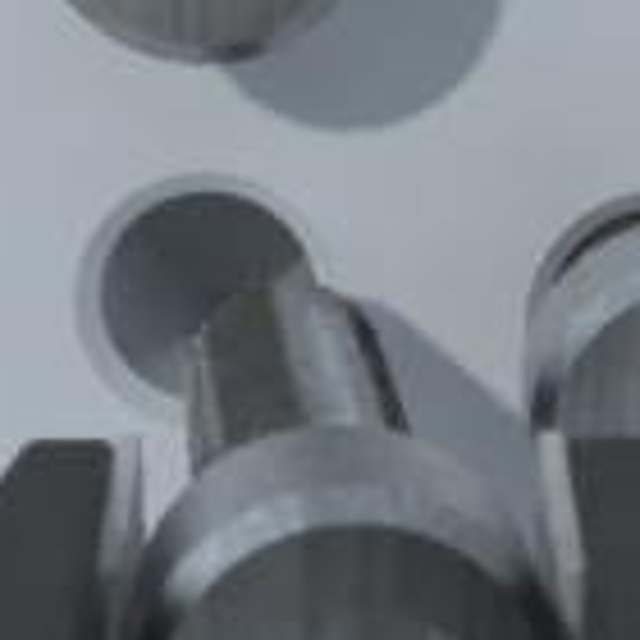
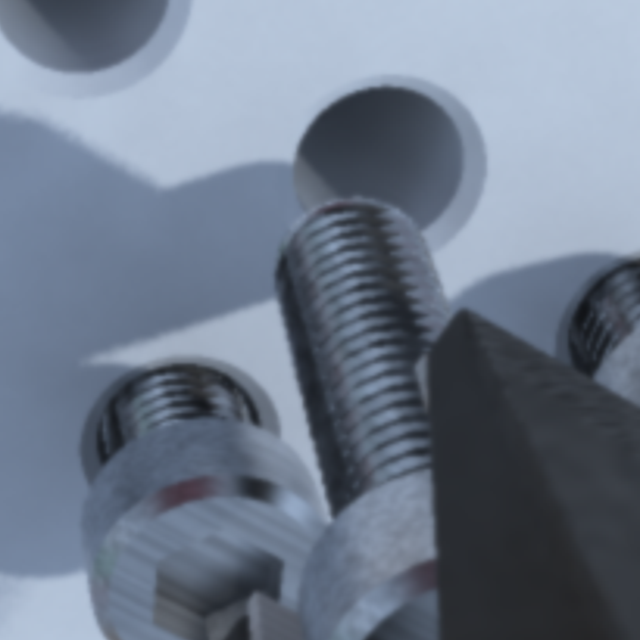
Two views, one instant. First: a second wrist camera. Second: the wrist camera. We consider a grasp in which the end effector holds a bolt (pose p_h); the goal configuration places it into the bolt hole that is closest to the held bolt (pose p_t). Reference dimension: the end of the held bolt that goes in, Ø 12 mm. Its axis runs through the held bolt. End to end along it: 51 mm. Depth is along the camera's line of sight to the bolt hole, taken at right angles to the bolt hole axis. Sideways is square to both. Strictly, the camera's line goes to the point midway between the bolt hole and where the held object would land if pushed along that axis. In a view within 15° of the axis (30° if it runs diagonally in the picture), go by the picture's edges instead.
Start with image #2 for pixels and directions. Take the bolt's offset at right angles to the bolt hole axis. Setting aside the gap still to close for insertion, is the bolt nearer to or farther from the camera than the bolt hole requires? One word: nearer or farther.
farther
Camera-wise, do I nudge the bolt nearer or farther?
nearer
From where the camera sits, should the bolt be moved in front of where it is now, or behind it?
in front
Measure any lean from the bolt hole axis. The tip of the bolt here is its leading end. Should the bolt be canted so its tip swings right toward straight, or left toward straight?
Left
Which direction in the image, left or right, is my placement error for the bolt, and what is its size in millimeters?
Left, 5 mm
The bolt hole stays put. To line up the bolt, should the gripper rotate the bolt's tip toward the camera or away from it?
Rotate the tip 2.8° away from the camera.
